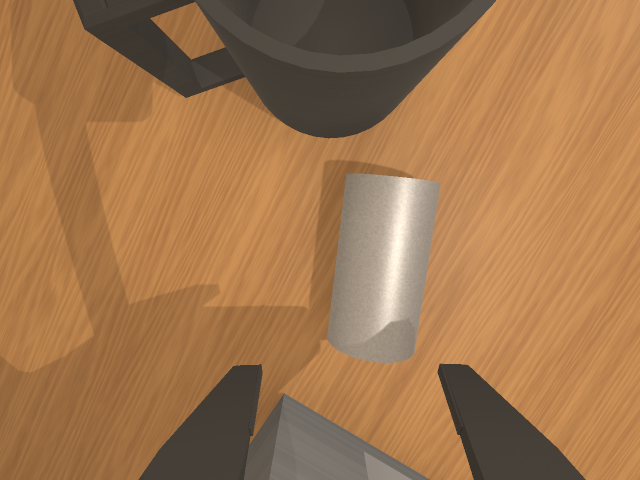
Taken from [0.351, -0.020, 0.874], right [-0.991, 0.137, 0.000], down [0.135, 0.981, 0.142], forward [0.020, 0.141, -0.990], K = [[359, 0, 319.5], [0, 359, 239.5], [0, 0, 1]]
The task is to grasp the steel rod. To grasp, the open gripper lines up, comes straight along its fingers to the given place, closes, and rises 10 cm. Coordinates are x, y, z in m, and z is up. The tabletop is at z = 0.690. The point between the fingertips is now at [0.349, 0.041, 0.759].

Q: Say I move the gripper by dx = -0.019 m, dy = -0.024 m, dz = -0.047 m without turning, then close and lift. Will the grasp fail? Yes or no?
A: No

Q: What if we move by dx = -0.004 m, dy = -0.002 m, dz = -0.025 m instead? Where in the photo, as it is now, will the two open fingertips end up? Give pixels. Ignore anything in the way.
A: [281, 331] and [428, 330]

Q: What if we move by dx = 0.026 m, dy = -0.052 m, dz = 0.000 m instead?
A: [156, 228] and [343, 227]
